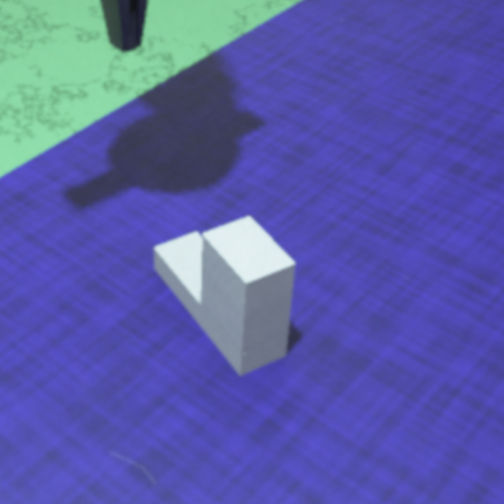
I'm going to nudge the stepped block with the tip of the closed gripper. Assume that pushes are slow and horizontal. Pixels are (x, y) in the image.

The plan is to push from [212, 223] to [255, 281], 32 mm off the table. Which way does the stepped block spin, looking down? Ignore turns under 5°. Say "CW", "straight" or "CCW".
CW
